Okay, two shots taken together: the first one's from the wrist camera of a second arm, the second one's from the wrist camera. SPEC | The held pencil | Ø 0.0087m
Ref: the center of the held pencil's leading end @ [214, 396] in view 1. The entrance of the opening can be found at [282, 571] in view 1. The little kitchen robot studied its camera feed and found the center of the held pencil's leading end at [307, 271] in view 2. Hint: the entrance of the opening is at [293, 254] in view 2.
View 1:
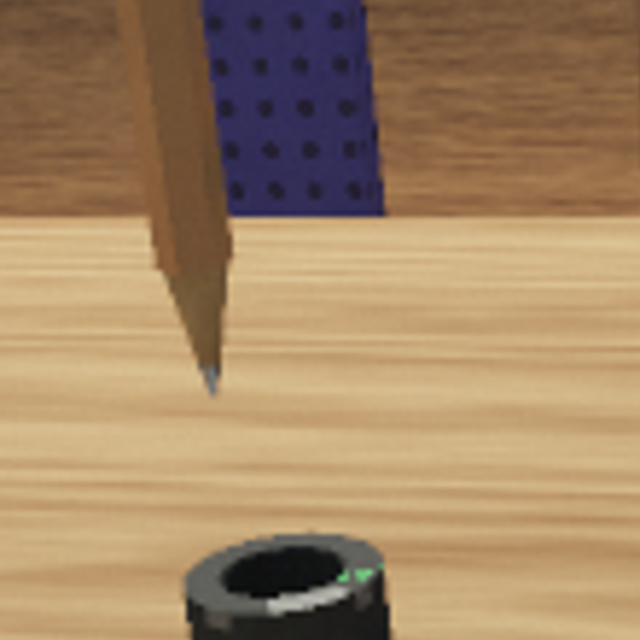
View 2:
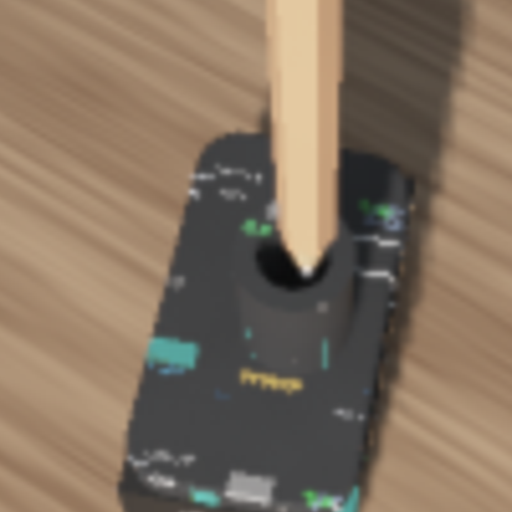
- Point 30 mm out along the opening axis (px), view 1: [246, 308]
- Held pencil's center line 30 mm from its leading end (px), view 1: [175, 124]
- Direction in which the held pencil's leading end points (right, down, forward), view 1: [0.10, 0.89, 0.45]
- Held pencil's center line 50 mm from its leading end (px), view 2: [305, 113]
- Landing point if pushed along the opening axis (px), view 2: [307, 312]
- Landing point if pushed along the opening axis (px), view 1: [235, 542]

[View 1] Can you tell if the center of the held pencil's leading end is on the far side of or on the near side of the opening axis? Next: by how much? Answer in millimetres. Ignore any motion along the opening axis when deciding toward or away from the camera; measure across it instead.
Far side, 11 mm

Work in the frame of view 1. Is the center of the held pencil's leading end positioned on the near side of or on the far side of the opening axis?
Far side

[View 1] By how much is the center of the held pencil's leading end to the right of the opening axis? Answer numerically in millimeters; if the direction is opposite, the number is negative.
-5

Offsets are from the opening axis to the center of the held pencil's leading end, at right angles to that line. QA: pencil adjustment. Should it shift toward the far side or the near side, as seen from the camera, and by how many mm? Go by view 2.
Far side, 12 mm
